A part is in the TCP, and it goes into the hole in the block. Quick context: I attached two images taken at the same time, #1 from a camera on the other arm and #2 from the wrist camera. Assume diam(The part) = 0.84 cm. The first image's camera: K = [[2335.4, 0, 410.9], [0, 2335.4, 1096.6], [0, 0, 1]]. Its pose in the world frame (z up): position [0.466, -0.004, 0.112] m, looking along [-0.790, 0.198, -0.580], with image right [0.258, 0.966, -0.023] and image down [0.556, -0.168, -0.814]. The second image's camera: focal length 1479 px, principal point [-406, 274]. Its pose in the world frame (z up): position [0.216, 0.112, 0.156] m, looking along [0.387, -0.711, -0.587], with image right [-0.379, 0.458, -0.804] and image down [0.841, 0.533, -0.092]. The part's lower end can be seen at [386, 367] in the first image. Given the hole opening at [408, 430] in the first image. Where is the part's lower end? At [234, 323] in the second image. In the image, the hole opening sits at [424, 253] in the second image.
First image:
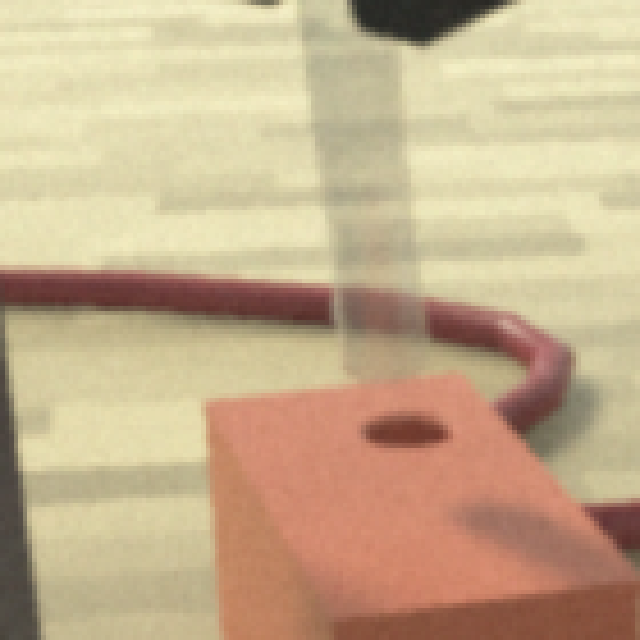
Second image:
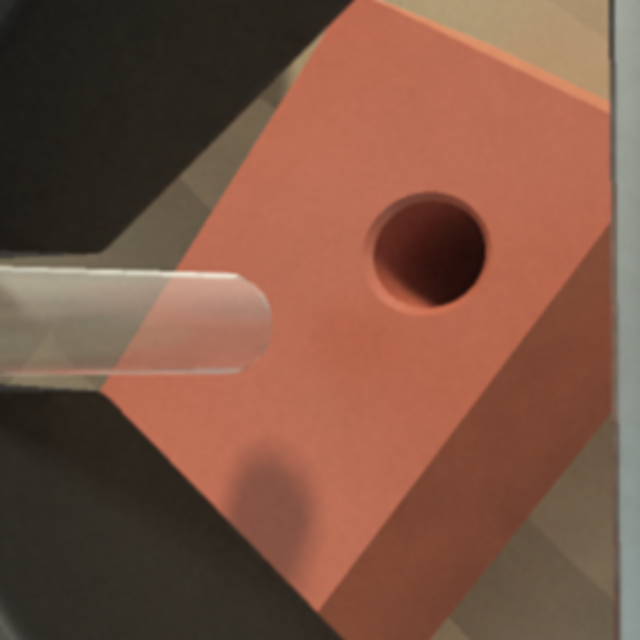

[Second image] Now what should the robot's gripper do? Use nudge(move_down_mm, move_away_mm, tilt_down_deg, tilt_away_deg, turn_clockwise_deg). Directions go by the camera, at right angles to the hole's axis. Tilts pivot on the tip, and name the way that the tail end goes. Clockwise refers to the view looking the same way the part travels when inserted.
nudge(-8.5, -9.1, -6, -10, 0)
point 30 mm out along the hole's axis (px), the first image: [401, 125]
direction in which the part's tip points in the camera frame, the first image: [0.09, 0.69, 0.71]
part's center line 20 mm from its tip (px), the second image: [54, 321]
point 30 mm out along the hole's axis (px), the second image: [226, 211]
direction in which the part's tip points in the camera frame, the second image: [0.90, 0.02, 0.43]
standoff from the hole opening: 0.011 m
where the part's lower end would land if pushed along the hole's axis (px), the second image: [300, 332]
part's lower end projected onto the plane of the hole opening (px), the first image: [389, 473]
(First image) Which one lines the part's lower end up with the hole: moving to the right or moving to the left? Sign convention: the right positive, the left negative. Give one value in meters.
0.002
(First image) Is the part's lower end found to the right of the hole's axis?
no
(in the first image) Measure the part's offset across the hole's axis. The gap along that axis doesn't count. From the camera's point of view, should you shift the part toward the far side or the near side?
The far side
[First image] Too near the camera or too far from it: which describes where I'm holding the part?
Too near the camera.
